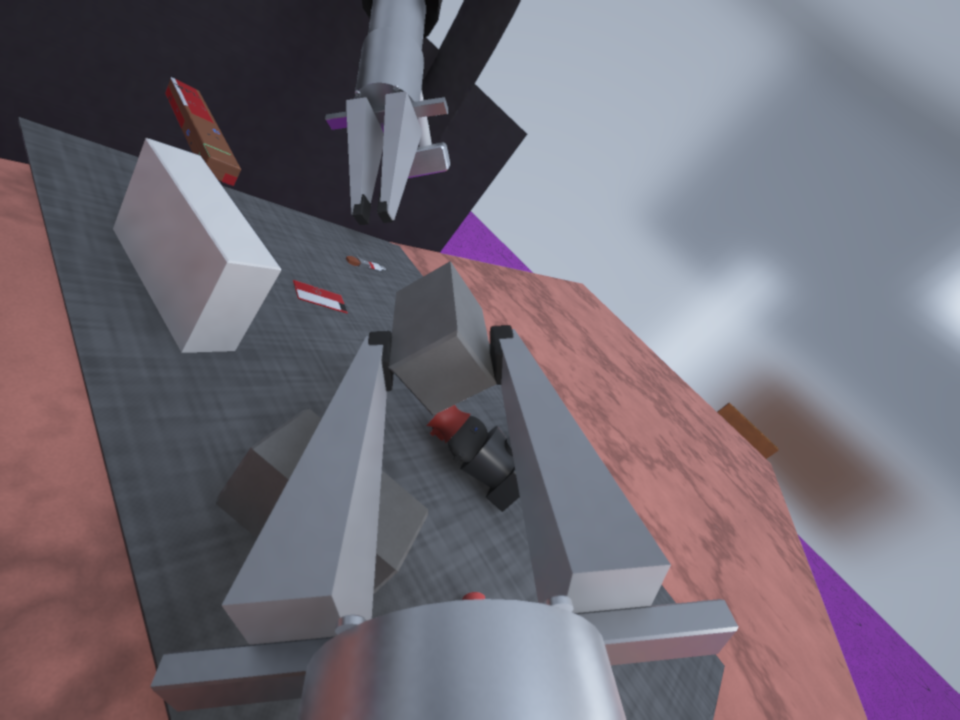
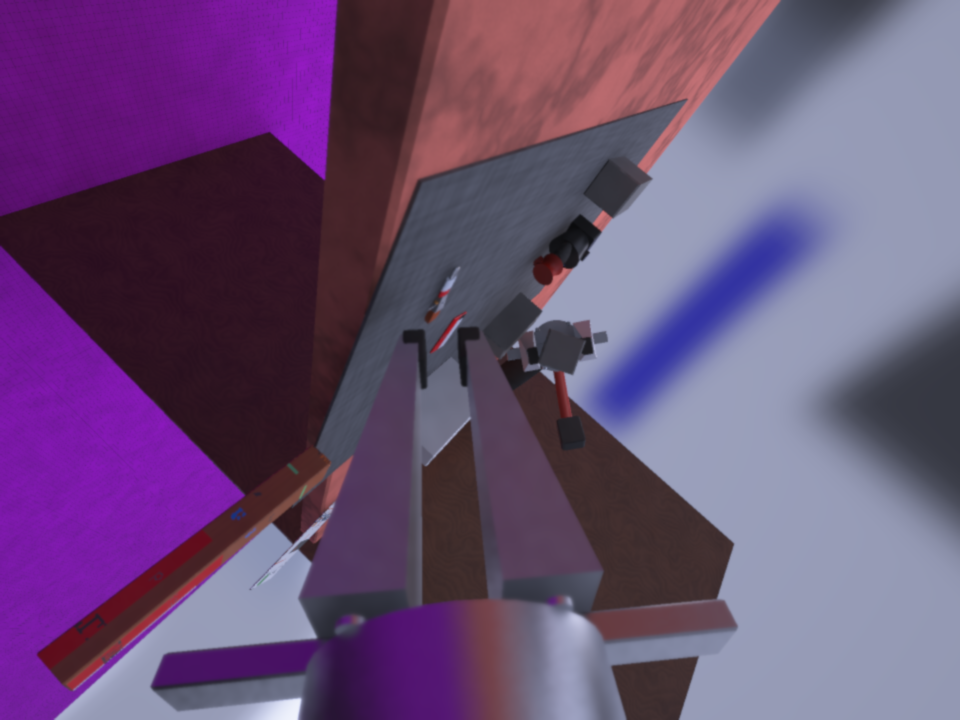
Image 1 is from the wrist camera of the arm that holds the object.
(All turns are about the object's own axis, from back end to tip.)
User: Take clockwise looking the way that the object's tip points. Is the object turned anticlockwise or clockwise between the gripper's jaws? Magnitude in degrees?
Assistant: 30° anticlockwise

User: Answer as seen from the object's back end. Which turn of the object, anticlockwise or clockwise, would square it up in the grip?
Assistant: clockwise

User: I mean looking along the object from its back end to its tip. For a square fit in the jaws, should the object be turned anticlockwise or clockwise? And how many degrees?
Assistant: 30° clockwise
